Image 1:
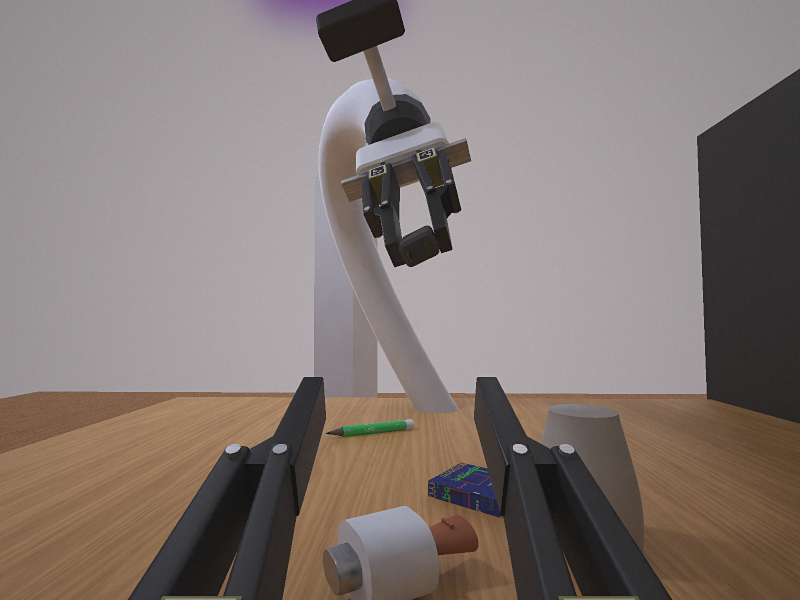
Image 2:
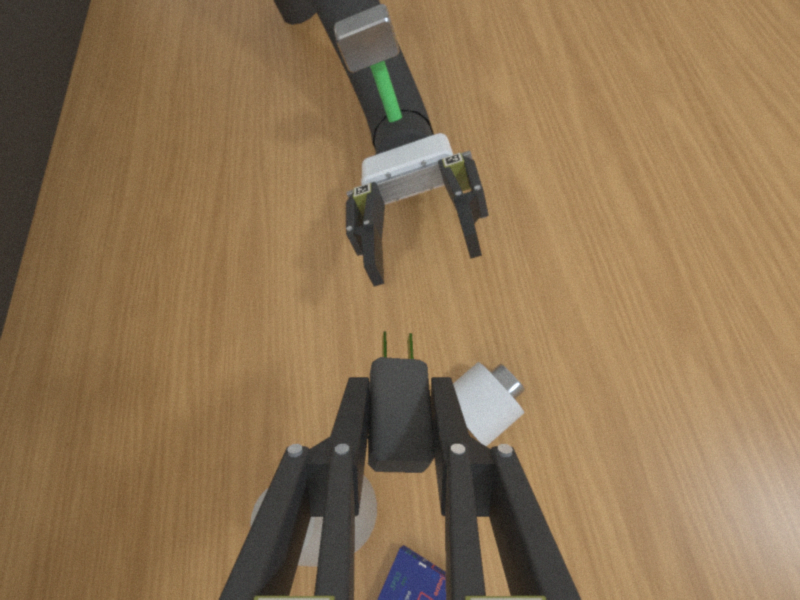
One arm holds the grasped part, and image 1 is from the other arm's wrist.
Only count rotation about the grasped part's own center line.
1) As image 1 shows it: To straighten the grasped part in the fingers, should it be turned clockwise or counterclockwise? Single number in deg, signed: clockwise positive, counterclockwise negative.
+9
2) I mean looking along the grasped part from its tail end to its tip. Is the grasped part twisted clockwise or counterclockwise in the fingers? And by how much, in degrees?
clockwise, 9 degrees
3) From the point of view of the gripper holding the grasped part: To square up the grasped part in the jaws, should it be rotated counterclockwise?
yes
